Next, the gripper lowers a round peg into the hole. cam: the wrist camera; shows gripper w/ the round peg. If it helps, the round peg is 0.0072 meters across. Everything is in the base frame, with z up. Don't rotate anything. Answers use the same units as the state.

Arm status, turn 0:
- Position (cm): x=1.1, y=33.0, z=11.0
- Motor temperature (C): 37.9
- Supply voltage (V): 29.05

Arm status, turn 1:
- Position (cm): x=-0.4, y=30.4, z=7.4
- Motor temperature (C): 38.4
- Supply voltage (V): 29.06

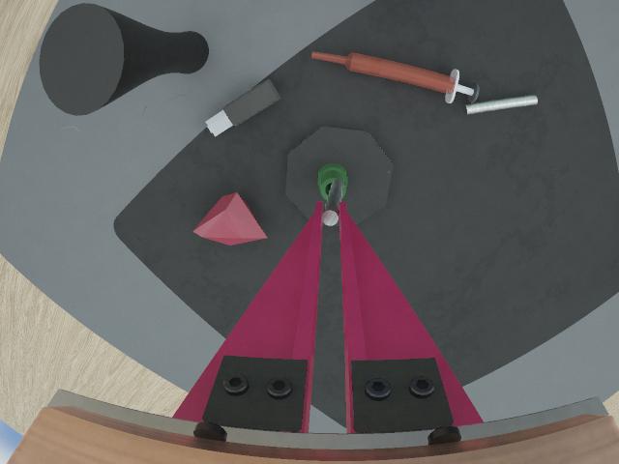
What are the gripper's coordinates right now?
x=-0.4, y=30.4, z=7.4
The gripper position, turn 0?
x=1.1, y=33.0, z=11.0
